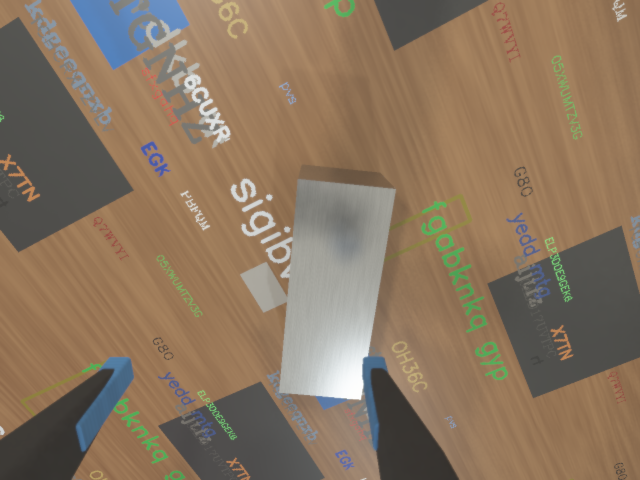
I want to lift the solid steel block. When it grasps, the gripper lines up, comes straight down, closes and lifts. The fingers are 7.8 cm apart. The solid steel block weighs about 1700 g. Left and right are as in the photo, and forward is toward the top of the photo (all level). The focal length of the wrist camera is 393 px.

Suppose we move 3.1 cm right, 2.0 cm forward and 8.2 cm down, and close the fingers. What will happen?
It swings in the fingers, since they grip too far from its center of mass.

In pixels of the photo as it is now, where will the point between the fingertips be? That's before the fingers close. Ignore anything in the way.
(330, 236)

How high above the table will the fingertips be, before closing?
1.9 cm

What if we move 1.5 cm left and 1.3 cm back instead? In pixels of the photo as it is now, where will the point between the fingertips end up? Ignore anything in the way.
(206, 397)

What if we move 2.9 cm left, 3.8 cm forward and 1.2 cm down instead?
(159, 252)
